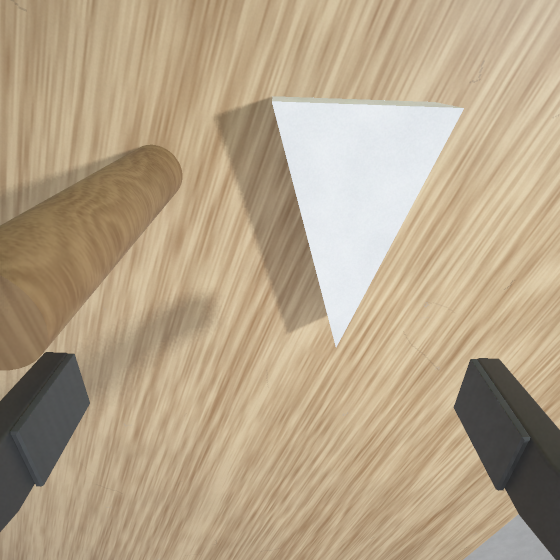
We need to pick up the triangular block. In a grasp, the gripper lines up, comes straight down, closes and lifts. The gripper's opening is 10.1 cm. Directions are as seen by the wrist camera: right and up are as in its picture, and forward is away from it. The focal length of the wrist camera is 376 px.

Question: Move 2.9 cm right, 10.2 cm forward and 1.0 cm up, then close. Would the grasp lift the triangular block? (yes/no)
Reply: yes

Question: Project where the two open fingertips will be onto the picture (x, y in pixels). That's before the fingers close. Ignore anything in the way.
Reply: (236, 310) and (423, 313)

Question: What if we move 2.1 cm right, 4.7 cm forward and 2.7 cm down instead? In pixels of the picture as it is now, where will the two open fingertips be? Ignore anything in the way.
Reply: (201, 416) and (458, 419)

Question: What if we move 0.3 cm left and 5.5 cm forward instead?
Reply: (146, 343) and (390, 347)

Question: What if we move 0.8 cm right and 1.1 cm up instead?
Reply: (113, 337) and (489, 343)

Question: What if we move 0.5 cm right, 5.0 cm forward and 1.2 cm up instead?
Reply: (160, 316) and (413, 320)
